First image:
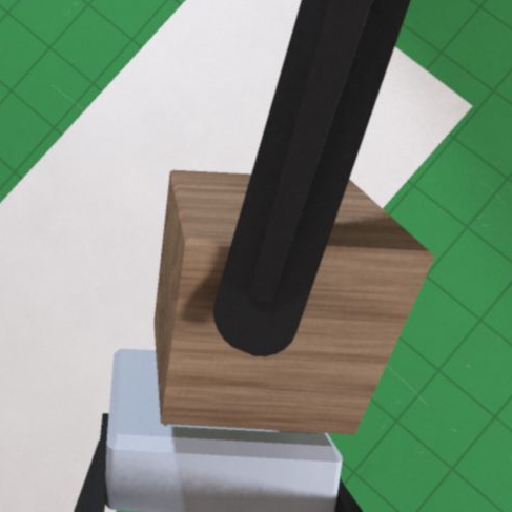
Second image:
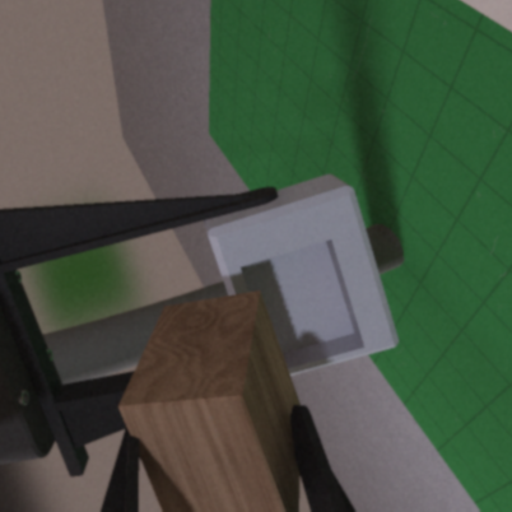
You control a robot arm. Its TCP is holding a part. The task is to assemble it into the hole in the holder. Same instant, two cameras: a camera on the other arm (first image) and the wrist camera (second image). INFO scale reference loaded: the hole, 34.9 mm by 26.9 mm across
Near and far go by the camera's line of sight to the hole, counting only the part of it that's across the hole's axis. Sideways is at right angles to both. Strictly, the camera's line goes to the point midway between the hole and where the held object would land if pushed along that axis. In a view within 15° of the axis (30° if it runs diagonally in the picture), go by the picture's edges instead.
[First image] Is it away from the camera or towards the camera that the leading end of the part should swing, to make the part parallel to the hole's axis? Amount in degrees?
towards, 16.0 deg
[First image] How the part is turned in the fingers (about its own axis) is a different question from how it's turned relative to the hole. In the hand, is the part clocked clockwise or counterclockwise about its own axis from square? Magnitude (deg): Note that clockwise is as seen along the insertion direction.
counterclockwise, 25.6 deg
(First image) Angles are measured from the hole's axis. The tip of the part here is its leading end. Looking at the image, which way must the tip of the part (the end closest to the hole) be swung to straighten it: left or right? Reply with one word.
right
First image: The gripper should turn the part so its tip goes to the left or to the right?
So the tip goes to the right.
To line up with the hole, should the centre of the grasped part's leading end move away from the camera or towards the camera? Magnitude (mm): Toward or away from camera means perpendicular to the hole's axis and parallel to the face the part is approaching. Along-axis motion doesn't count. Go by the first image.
away, 23.3 mm
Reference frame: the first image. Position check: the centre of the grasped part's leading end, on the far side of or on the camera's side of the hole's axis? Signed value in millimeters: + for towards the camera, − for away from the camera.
23.3
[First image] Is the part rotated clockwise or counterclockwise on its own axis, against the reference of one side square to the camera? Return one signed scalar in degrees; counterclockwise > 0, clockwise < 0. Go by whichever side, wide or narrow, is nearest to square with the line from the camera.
22.2
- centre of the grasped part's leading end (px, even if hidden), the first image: (240,373)
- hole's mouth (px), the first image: (227,394)
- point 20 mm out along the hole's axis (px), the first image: (234,322)
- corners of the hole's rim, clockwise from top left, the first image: (157,364), (278,370), (317,434), (164,425)
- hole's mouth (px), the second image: (302,307)
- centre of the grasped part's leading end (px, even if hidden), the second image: (232,354)
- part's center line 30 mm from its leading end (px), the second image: (212,444)
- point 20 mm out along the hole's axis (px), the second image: (324,343)
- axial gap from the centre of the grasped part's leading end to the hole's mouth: 19.8 mm
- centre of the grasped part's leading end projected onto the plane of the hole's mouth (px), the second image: (222,317)
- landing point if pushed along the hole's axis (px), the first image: (232,460)
